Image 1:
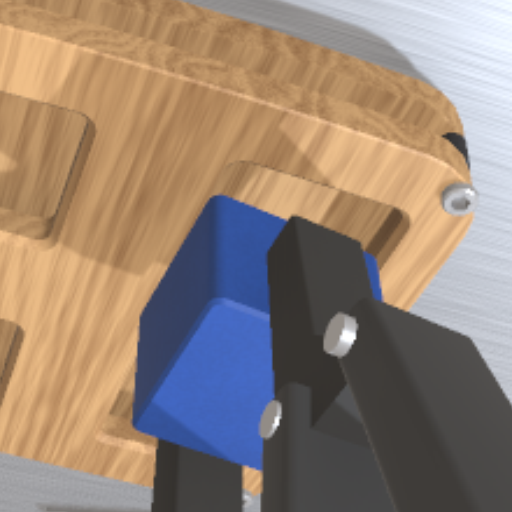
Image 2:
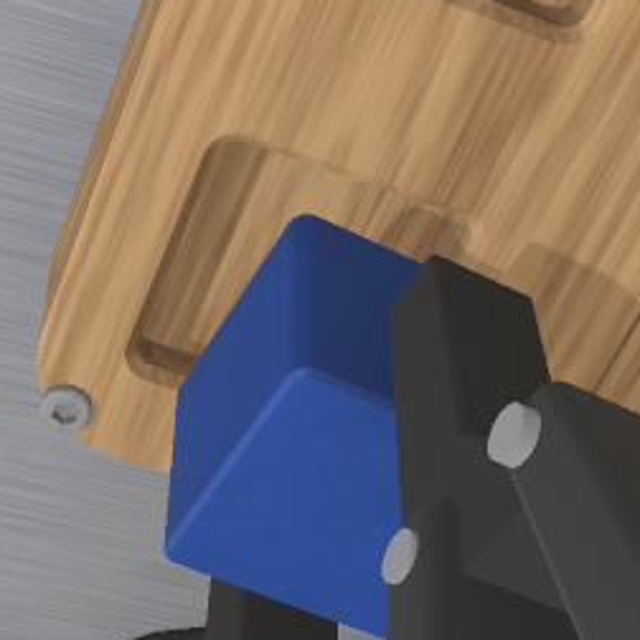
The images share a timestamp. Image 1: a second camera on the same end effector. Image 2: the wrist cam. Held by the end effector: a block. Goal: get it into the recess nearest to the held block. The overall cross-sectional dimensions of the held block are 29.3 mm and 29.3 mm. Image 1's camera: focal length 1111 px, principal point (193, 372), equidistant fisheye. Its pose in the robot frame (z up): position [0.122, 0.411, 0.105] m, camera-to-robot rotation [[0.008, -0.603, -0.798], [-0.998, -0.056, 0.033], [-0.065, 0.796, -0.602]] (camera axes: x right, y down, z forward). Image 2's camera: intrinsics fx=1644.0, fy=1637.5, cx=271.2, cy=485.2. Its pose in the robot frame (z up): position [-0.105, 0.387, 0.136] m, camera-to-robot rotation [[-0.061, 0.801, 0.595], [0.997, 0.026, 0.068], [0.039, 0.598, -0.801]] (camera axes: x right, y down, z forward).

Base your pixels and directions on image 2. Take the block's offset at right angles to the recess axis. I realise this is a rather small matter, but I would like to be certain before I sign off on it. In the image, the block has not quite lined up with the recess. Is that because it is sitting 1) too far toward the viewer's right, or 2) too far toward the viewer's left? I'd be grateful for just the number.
1
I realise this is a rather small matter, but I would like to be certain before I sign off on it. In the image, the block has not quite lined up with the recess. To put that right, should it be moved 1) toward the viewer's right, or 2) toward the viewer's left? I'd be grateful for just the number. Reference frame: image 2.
2
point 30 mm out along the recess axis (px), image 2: (318, 454)
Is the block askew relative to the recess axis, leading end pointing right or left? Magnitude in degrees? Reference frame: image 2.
4° right
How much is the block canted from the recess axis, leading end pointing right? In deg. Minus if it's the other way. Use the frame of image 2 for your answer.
4
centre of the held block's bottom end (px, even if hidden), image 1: (256, 288)
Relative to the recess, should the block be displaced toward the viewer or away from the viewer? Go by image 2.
Toward the viewer
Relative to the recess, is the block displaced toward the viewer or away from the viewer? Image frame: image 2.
Away from the viewer
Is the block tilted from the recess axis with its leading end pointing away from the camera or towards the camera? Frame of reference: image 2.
towards
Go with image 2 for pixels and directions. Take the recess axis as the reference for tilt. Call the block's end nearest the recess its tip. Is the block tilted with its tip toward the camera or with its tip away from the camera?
It's tilted 8° with its tip toward the camera.
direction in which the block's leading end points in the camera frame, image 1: [0.02, -0.70, 0.71]
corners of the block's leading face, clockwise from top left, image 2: (301, 211), (534, 316), (396, 482), (178, 395)
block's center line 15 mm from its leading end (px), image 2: (355, 452)
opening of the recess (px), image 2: (301, 298)
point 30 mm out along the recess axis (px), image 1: (285, 396)
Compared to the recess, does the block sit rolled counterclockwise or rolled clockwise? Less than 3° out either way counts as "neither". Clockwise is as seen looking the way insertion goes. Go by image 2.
clockwise
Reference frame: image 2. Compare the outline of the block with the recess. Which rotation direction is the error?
Clockwise
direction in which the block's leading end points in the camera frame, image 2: [0.02, -0.70, 0.71]
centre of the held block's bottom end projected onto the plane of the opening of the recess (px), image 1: (257, 244)
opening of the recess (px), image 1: (287, 251)
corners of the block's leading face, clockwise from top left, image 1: (215, 193), (375, 257), (290, 371), (141, 318)
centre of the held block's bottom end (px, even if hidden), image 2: (352, 356)
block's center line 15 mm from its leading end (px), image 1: (258, 352)
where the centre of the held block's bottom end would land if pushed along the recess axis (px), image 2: (345, 310)
